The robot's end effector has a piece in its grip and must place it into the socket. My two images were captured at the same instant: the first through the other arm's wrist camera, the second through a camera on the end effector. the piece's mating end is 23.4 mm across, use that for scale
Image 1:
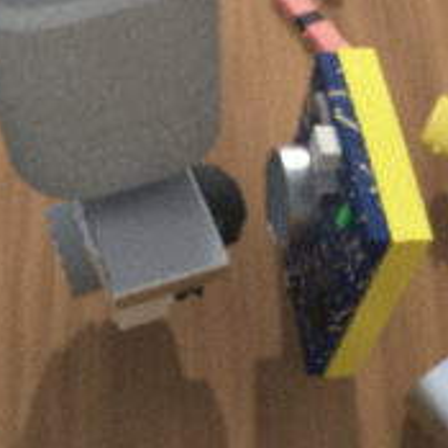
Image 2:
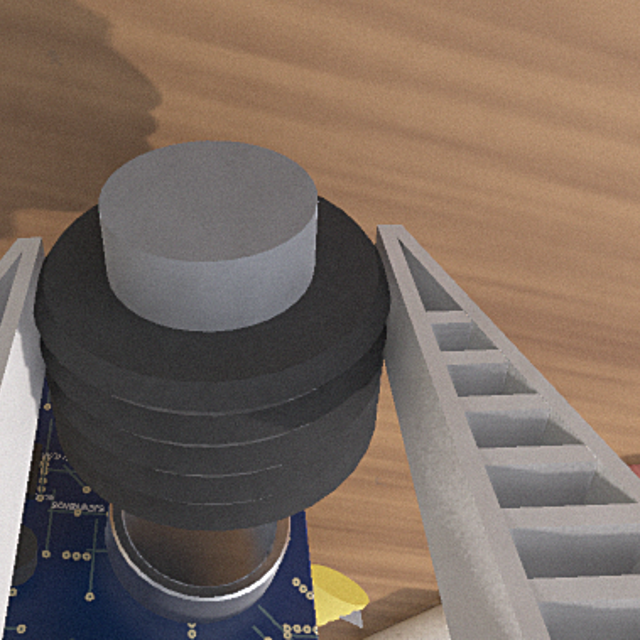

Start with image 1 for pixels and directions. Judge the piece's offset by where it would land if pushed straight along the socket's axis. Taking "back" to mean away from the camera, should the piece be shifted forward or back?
forward
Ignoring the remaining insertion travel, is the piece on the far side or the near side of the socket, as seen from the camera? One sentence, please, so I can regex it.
It is on the far side.
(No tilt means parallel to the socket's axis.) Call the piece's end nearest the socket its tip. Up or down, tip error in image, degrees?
Up 13°
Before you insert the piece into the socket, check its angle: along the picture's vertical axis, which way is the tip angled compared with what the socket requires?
Up
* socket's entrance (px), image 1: (276, 199)
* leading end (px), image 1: (239, 198)
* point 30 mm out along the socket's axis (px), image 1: (170, 205)
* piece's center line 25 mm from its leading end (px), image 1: (153, 223)
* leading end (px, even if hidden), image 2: (218, 475)
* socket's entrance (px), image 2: (201, 508)
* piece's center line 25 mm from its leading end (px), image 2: (214, 360)
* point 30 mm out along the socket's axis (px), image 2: (234, 401)
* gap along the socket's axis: 0.0105 m
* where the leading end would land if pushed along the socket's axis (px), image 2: (208, 509)
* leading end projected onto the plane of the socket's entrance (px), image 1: (276, 196)
